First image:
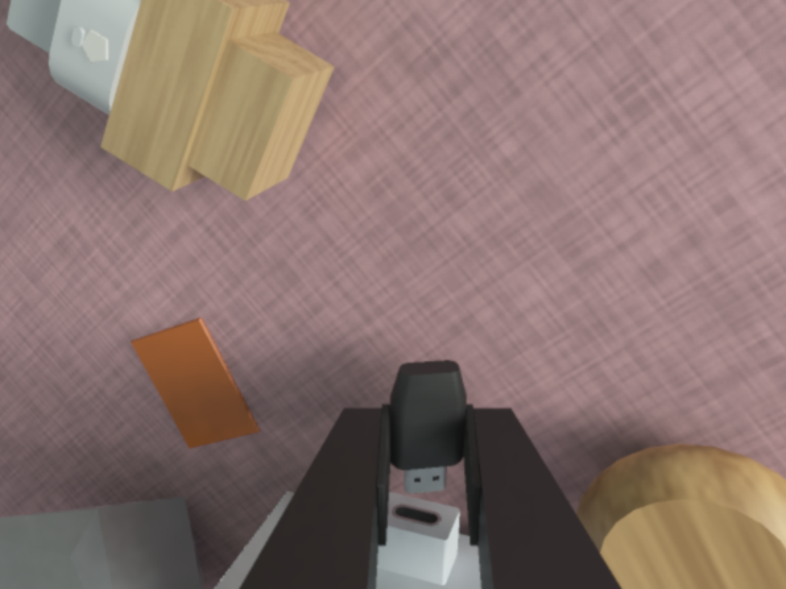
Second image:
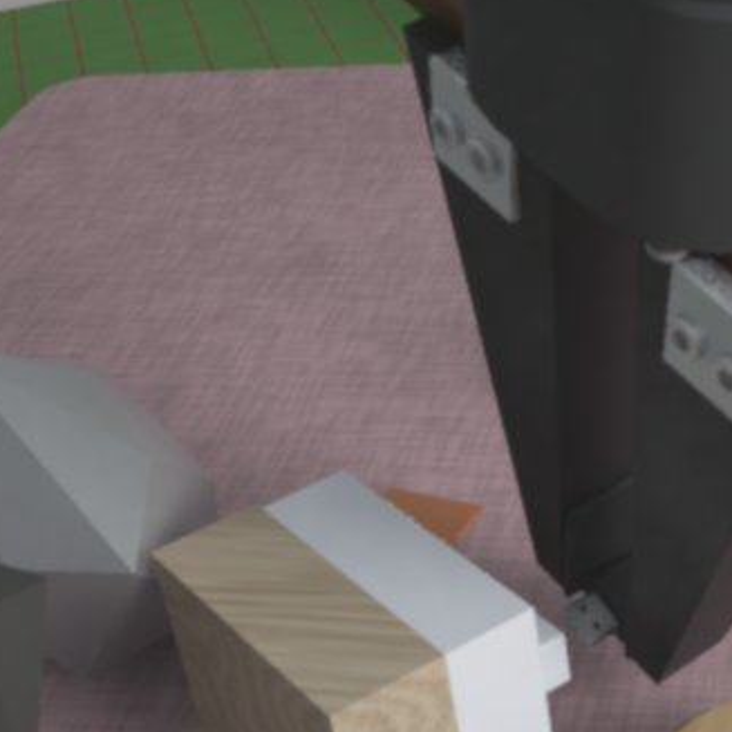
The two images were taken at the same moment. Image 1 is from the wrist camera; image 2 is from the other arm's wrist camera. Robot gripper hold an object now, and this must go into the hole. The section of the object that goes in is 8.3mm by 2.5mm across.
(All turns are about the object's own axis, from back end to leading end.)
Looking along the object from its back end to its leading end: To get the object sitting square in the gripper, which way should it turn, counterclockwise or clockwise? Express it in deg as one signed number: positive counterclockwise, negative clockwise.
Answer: -10

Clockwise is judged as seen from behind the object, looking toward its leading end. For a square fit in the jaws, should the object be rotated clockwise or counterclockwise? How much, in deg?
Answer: 10 degrees clockwise

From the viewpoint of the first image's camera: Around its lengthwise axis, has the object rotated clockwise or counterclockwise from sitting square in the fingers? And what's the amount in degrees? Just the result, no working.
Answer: 10 degrees counterclockwise
